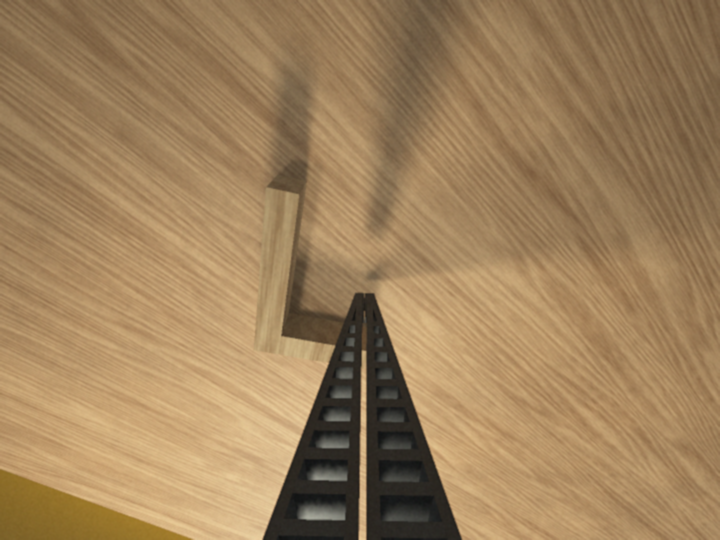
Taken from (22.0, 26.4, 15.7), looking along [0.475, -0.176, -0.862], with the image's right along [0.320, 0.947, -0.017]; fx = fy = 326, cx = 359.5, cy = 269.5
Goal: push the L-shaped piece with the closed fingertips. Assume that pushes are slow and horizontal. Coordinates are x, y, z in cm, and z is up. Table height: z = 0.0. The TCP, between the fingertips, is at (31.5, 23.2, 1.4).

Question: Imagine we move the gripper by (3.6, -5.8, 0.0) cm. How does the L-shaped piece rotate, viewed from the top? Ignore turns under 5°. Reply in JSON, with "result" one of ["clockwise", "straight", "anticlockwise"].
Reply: {"result": "clockwise"}
